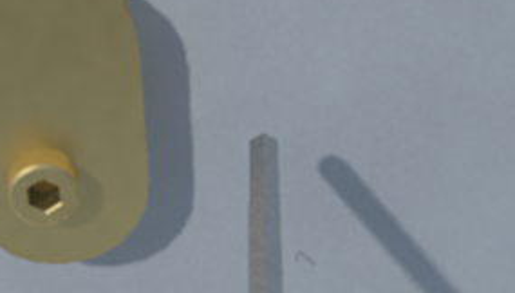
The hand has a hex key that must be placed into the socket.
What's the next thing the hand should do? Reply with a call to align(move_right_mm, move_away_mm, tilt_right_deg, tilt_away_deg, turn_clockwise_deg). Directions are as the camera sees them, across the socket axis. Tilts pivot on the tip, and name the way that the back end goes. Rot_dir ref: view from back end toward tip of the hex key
align(-26.8, 2.0, 10, 1, 0)
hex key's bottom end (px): (263, 146)
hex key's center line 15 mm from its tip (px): (264, 211)
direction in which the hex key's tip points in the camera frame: [0.01, -0.54, 0.84]
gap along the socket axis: 3 mm
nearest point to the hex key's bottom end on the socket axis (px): (44, 207)
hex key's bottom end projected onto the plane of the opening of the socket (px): (259, 137)
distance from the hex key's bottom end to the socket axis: 27 mm
